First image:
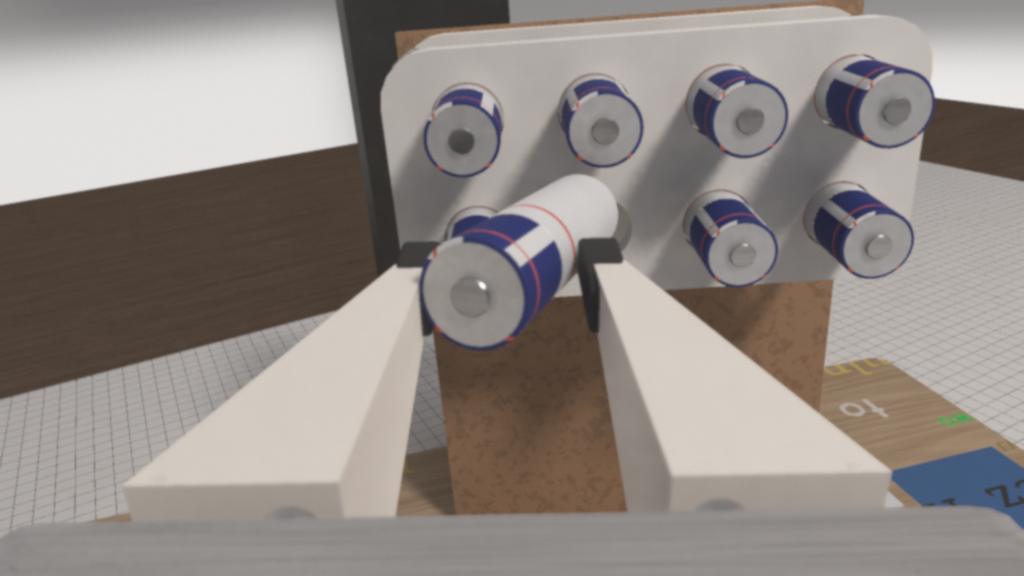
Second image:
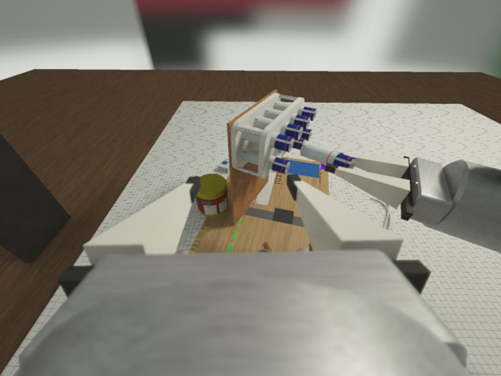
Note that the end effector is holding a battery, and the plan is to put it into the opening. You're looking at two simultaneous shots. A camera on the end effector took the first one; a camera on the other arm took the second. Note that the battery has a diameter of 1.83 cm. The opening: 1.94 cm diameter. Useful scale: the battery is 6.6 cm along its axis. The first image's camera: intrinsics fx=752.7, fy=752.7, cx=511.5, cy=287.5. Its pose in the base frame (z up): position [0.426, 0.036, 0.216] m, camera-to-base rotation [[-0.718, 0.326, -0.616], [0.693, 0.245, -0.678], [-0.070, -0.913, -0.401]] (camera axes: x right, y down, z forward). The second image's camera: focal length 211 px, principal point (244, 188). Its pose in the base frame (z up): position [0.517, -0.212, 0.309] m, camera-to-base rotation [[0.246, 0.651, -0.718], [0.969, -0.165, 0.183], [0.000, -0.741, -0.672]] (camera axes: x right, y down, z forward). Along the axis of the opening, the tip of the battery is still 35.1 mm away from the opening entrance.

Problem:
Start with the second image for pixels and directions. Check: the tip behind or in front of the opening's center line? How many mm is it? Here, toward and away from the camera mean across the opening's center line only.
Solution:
In front, 15 mm

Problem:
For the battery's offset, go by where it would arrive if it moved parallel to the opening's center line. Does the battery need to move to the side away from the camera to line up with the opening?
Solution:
Yes

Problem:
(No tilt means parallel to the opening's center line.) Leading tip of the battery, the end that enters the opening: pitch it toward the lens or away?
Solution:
Toward the lens

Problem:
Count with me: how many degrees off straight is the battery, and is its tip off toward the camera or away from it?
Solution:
20 degrees, away from the camera.

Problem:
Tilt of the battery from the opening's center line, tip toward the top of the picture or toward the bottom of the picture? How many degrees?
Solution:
Up, 3°

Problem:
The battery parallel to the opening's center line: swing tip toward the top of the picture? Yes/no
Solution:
No
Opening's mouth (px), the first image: (597, 230)
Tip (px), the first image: (579, 213)
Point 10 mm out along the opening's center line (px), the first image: (601, 243)
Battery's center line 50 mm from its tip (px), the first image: (505, 270)
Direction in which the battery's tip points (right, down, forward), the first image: [0.33, -0.28, 0.90]
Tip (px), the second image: (304, 149)
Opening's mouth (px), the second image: (280, 150)
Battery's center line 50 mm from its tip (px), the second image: (339, 161)
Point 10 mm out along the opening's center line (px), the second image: (286, 152)
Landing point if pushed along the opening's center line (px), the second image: (279, 142)
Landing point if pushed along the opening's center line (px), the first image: (568, 173)

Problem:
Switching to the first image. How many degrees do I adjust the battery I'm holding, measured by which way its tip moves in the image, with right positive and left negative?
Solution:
-16°

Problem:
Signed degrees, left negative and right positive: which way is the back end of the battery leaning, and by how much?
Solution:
-16°

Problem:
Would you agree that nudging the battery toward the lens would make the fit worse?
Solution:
Yes
